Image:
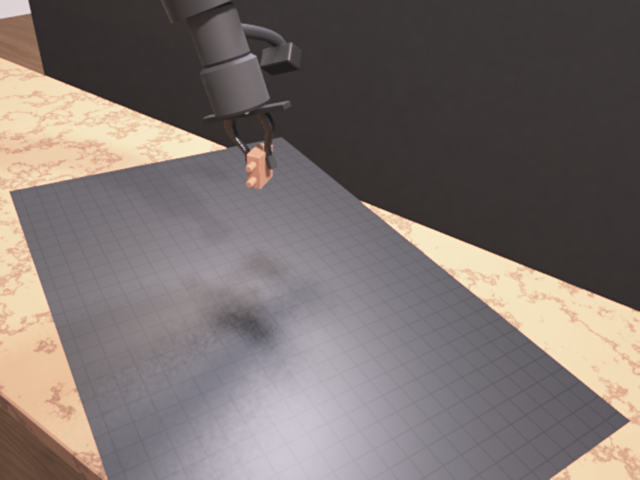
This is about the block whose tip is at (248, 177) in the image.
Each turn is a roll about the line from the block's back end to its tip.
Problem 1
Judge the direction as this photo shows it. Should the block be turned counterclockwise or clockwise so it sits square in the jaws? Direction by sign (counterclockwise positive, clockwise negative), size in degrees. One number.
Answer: 23.5
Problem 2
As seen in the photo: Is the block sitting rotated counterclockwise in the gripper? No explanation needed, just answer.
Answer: No
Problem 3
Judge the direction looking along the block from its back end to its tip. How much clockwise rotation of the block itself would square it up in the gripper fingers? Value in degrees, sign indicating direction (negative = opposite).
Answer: 23.5
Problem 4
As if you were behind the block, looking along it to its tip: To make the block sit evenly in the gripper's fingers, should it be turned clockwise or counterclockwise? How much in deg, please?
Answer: 23.5 degrees clockwise
